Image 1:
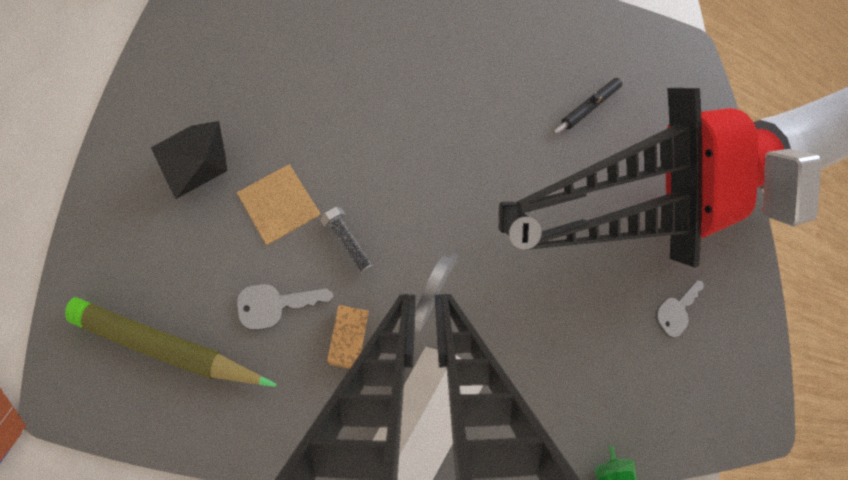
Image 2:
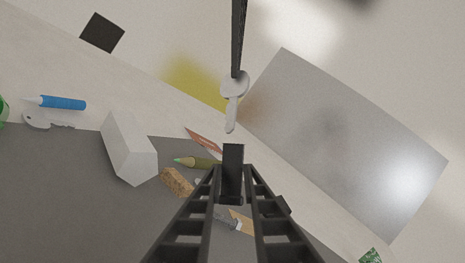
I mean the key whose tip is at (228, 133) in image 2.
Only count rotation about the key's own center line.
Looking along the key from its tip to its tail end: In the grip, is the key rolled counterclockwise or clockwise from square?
counterclockwise
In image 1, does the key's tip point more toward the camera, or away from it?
away
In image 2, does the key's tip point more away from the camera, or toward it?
toward
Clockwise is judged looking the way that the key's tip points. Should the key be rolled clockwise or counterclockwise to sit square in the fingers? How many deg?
counterclockwise, 22°
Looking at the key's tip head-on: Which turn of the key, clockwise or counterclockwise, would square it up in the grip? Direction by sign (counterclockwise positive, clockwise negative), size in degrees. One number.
-22
